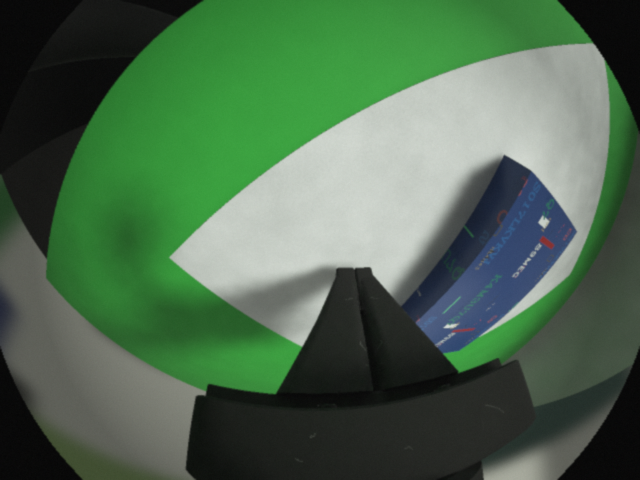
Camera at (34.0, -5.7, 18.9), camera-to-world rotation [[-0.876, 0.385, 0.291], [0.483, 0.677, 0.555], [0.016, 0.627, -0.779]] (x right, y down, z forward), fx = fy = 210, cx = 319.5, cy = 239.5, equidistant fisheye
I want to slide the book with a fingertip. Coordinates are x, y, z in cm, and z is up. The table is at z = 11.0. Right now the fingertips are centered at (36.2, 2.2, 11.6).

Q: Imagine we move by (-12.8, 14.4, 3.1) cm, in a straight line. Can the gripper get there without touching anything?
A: No.

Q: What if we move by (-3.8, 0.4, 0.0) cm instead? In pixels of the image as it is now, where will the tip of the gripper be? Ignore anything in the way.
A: (422, 249)

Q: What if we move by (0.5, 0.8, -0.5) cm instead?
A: (349, 276)

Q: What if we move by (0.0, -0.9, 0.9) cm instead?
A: (348, 275)

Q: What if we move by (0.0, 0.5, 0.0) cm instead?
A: (356, 278)

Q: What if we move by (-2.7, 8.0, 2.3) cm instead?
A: (428, 343)
